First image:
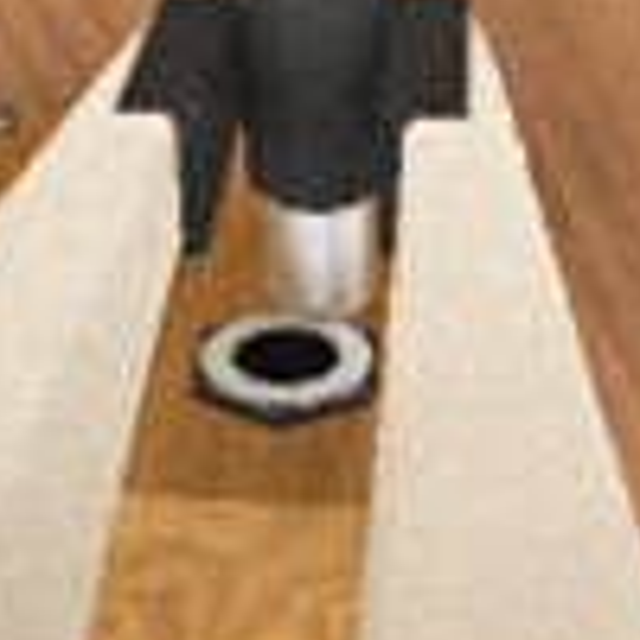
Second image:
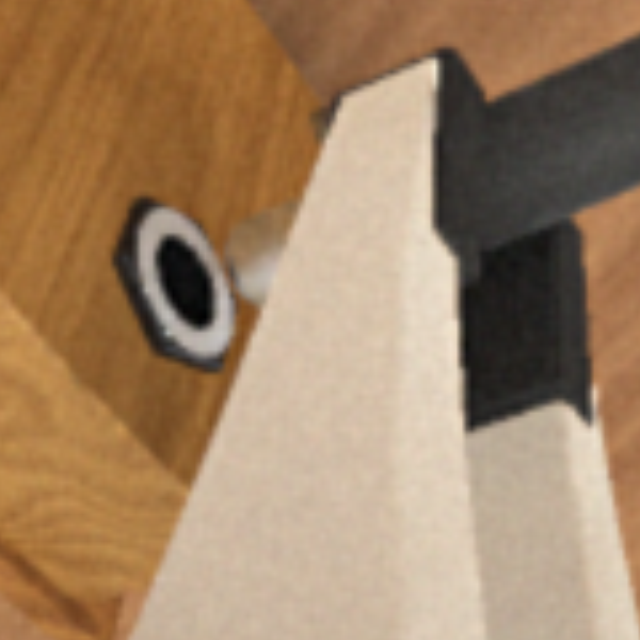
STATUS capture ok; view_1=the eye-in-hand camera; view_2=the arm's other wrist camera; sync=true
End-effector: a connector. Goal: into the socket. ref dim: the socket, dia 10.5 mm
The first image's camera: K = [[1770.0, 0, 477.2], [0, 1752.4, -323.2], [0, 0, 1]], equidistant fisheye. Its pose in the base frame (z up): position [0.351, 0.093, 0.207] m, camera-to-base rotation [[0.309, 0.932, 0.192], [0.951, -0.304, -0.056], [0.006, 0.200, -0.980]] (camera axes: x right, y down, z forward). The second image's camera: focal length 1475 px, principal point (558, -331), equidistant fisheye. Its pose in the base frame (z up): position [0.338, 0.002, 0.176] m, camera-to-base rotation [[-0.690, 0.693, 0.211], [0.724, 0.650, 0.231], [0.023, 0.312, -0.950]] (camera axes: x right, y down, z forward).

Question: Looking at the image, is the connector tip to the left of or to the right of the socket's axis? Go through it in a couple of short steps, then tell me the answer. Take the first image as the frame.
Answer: Tip at (322, 300), socket at (286, 356)
Gap along the axis ≈ 4.7 mm
Pushed straight in, it lands at (323, 340)
Its miss has a component of 37.8 px right
Scale that way ≈ 10.47 px/mm
Offset = 37.8 / 10.47 = 3.6 mm
So: right

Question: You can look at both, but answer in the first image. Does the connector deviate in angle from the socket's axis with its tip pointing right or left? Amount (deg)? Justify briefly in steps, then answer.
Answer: Tip at (322, 300)
20 mm back along its center line: (316, 116)
If it were straight, that would be at (316, 116)
The difference has a component of 0.0 px right
At about 11.03 px/mm, that's 0.0 / 11.03 = 0.0 mm
Its tail end leans asin(0.0 / 20) = 0° that way
So: 0 deg

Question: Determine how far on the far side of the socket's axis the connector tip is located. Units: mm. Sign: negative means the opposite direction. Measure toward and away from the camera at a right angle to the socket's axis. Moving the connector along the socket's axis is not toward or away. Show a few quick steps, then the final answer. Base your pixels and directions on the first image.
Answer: The first image: tip at (322, 300), socket at (286, 356)
The second image: tip at (246, 271), socket at (186, 282)
Let g be the gap along the axis, d the offset away from the first image's camera, and s the offset to the right in the first image
s ≈ 3.6 mm
In the first image it looks 5.3 mm out along the axis: 0.83 g + 0.55 d - 0.01 s = 5.3
In the second image it looks 1.2 mm across the axis (down is positive): -0.63 d + 0.78 s = 1.2
Solving: g = 4.7 mm, d = 2.6 mm
So: 2.6
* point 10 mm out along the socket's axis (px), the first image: (282, 268)
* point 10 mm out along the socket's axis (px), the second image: (266, 251)
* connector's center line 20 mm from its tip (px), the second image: (412, 206)
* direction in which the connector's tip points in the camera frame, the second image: [-0.88, 0.45, 0.13]
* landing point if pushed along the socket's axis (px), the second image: (209, 285)

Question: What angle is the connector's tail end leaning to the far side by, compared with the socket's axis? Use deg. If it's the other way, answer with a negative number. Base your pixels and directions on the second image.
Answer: 0

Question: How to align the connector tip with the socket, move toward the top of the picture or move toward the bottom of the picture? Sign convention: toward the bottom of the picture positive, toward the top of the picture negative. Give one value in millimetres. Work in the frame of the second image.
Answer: -1.1
